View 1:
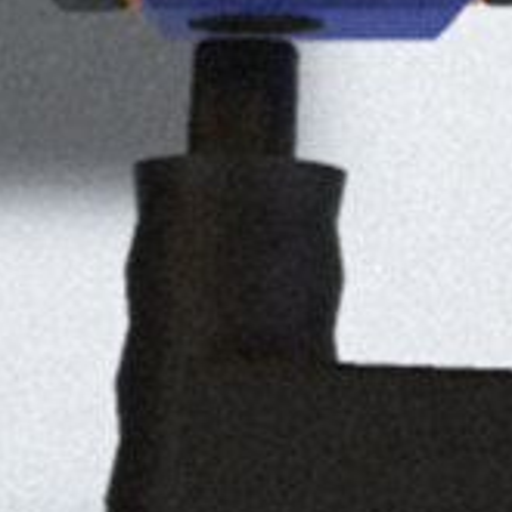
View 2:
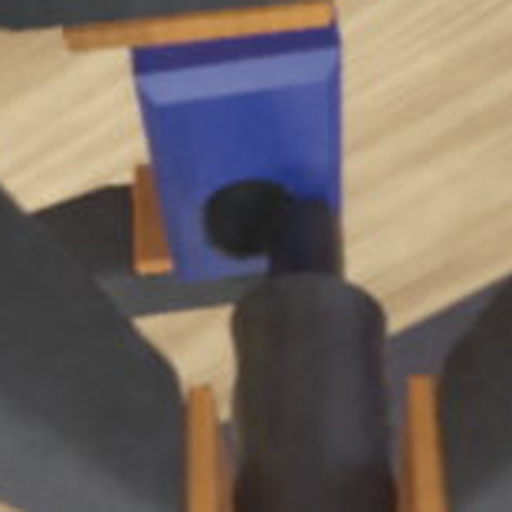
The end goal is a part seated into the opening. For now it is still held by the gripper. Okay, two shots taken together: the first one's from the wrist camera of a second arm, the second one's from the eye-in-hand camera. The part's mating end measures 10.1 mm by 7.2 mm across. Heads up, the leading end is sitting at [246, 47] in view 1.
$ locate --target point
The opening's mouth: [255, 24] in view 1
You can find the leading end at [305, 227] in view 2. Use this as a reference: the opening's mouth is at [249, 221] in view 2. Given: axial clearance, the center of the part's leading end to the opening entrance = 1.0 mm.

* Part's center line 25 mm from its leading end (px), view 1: [231, 327]
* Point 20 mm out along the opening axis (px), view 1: [255, 257]
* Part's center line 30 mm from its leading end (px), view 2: [315, 506]
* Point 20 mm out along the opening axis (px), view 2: [275, 395]
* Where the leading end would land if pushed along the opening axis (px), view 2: [303, 219]
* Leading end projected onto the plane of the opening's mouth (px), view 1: [246, 36]
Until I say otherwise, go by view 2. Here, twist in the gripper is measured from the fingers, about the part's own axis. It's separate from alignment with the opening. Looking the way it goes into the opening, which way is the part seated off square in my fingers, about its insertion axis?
Counterclockwise
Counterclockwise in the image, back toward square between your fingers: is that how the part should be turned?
No
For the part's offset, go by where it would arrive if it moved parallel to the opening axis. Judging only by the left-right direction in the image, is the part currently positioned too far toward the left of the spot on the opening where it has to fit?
No
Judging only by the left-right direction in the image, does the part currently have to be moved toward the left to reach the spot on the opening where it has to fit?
Yes
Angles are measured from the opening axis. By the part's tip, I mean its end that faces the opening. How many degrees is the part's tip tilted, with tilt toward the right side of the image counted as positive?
7°
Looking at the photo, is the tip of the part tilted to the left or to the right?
To the right.
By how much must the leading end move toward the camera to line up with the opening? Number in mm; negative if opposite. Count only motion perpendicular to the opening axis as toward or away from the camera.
1.2
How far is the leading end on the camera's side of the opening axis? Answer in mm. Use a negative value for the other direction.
-1.2
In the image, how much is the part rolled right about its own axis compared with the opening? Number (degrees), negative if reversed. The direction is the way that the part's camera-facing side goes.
-8
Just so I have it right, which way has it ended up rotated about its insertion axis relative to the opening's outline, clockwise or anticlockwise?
Anticlockwise
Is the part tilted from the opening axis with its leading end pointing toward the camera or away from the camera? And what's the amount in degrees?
Toward, 2°
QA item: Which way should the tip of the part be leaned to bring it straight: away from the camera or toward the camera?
The tip should be leaned 2° away from the camera.
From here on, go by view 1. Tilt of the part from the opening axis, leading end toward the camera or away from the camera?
Away
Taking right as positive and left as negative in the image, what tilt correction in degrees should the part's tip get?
-3°
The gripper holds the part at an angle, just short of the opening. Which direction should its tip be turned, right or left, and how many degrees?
Left, 3 degrees
